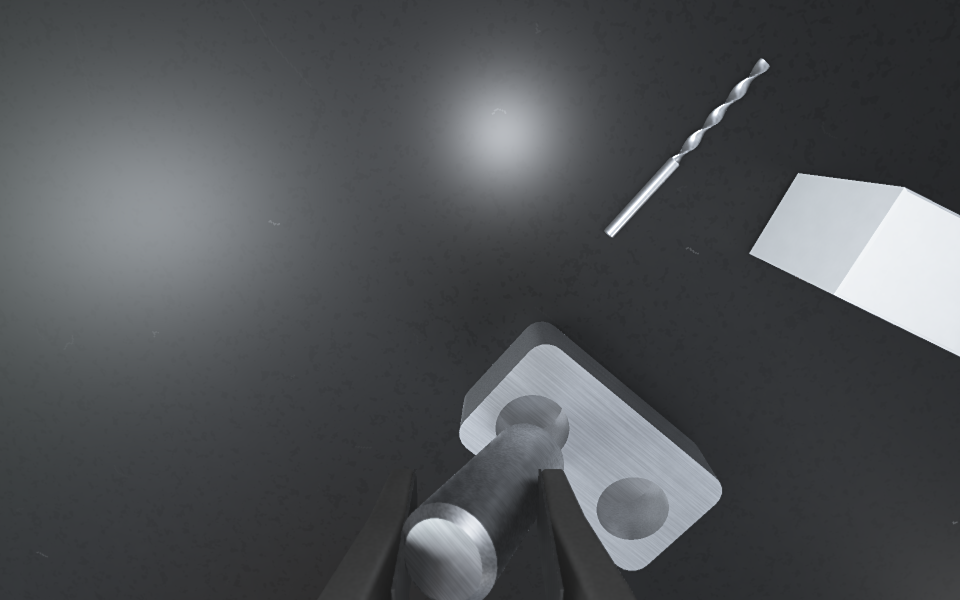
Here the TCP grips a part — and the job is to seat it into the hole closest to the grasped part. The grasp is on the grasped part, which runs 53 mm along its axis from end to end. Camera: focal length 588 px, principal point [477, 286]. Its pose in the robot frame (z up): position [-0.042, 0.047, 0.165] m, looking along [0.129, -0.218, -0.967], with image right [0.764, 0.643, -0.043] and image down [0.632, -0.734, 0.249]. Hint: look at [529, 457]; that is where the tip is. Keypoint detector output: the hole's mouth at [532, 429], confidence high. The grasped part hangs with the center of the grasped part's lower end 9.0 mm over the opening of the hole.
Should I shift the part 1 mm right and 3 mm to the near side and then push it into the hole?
No. Swing the part's back end 18.5° right and 11.6° to the far side, pivoting on its tip. Then make that move, and slide it straight in.
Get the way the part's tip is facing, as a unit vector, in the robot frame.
[0.36, 0.09, -0.93]
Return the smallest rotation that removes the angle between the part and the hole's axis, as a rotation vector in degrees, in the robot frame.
[-6, 21, 0]
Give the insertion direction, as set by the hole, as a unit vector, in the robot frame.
[0.00, 0.00, -1.00]
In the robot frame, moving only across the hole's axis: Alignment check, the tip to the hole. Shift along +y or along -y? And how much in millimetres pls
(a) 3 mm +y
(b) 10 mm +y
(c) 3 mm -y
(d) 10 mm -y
a
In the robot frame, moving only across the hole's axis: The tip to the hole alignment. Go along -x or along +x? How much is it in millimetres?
-x, 1 mm
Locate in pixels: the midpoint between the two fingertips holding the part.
[477, 500]
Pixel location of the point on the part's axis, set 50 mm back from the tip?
[448, 553]
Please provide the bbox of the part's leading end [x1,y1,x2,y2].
[502, 428, 558, 486]
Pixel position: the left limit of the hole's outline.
[495, 431]
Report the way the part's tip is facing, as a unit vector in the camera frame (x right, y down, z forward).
[0.37, -0.08, 0.92]
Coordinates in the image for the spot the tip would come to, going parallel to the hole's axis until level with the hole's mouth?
[528, 440]
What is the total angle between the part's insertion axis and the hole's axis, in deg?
21.7°
